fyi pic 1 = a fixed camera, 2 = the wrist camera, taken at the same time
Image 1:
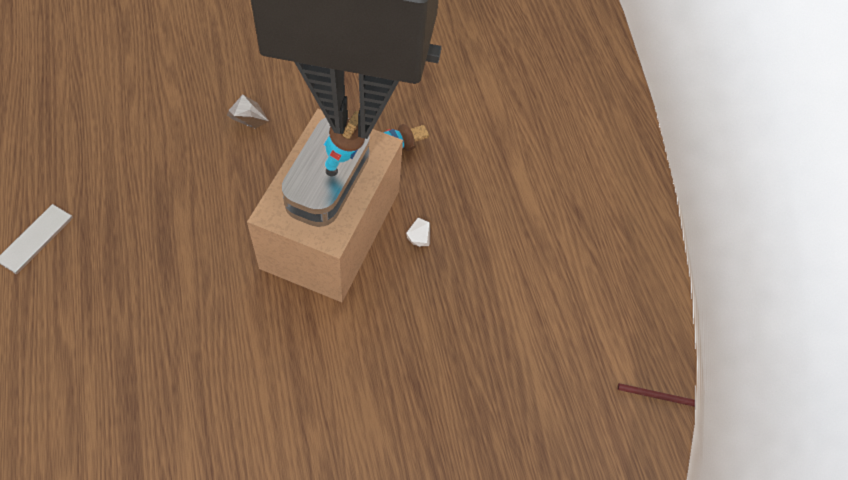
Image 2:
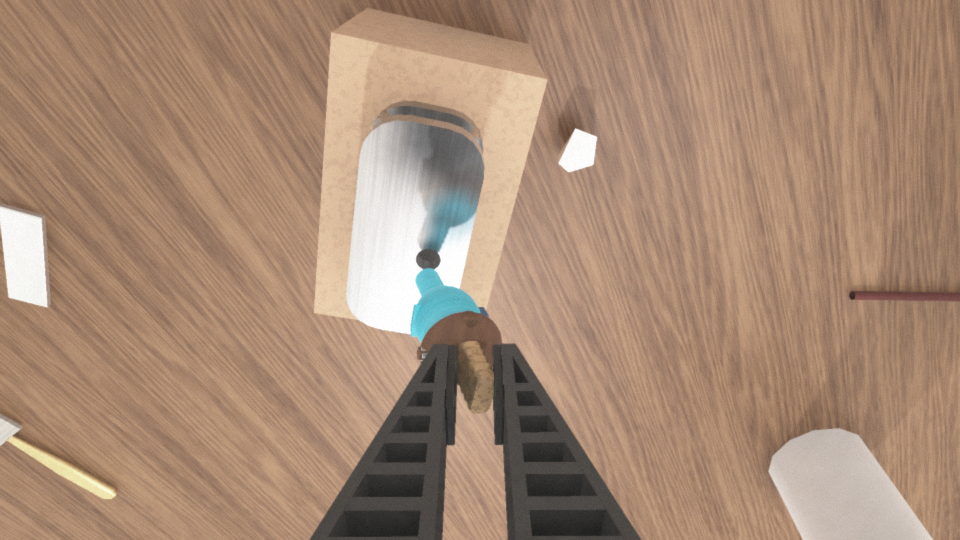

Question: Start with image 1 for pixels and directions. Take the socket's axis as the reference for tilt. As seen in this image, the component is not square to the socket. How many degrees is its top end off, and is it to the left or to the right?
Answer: 17 degrees, to the right
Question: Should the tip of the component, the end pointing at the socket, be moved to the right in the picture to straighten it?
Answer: Yes
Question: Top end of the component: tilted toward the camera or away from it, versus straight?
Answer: Toward
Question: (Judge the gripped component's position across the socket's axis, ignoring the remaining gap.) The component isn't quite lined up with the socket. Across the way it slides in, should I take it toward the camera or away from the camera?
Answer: away
